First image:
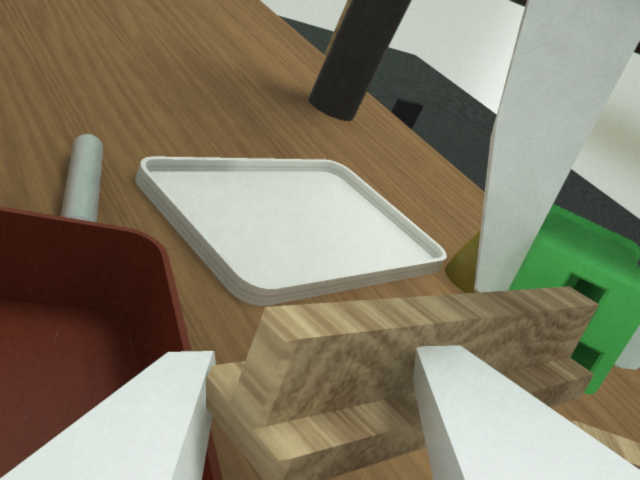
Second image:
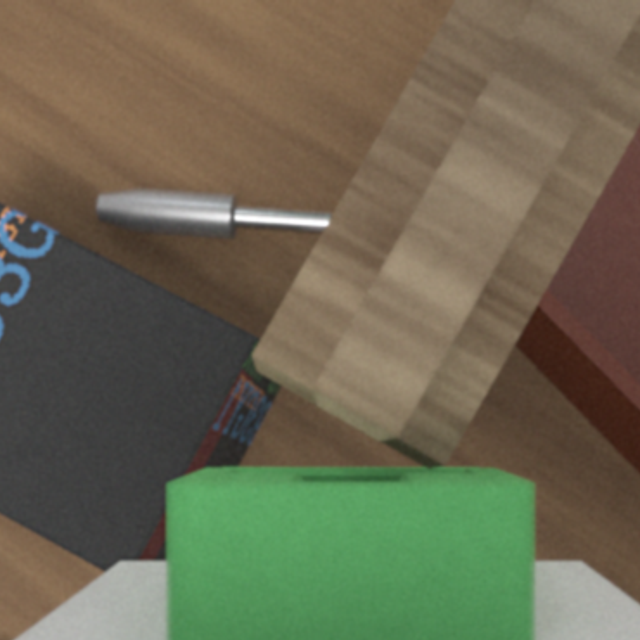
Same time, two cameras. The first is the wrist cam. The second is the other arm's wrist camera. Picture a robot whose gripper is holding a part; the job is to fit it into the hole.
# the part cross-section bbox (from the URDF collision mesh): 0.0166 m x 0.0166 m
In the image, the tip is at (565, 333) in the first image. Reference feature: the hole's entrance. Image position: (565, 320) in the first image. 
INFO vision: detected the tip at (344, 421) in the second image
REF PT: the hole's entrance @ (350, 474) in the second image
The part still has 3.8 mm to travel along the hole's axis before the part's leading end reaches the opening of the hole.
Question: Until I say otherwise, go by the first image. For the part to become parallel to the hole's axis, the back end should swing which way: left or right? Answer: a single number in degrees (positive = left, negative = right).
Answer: -26
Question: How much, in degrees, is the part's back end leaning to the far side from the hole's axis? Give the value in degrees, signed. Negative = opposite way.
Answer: -15
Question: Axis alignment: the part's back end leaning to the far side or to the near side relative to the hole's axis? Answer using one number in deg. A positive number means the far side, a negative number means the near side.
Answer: -15
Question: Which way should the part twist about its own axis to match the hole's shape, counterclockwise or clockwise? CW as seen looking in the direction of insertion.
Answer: Clockwise
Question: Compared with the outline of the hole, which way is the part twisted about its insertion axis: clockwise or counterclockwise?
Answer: It's twisted counterclockwise.
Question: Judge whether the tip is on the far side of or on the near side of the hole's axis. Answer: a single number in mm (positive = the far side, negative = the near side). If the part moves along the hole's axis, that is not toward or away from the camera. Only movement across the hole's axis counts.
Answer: 1.2
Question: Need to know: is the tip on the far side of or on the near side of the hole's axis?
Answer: Far side
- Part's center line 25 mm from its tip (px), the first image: (493, 345)
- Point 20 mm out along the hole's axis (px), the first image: (567, 361)
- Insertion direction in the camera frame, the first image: [0.32, -0.23, 0.92]
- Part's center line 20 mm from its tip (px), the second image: (482, 180)
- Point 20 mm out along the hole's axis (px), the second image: (350, 193)
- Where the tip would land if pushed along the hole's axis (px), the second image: (344, 474)
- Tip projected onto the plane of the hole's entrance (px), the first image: (565, 326)
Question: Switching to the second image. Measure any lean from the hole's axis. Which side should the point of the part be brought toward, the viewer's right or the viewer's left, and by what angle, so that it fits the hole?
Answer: The viewer's right, 30°
